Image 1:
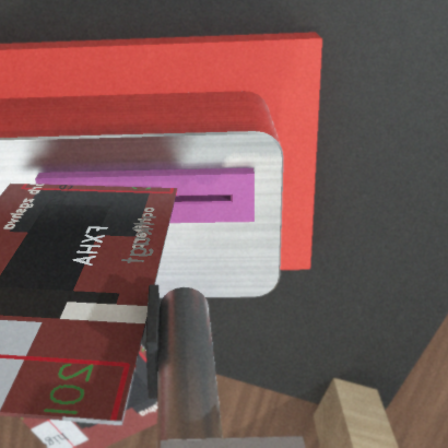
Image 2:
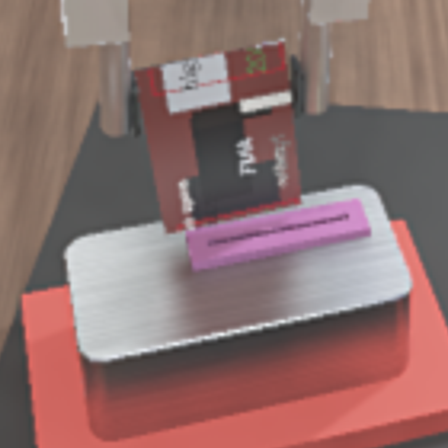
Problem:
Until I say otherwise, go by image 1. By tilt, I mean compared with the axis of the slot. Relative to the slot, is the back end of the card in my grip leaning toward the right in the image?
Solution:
No
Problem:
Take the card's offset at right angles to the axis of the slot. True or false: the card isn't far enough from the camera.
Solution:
True
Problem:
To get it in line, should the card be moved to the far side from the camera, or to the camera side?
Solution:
To the far side from the camera, 1 mm.
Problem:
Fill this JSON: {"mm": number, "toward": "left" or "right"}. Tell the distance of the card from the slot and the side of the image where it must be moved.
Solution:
{"mm": 17, "toward": "right"}
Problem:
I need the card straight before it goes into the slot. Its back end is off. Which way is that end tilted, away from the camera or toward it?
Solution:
Away from the camera.
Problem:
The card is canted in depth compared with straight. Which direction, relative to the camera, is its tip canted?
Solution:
Toward the camera
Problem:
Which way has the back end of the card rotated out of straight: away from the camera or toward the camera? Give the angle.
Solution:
Away from the camera, 3°
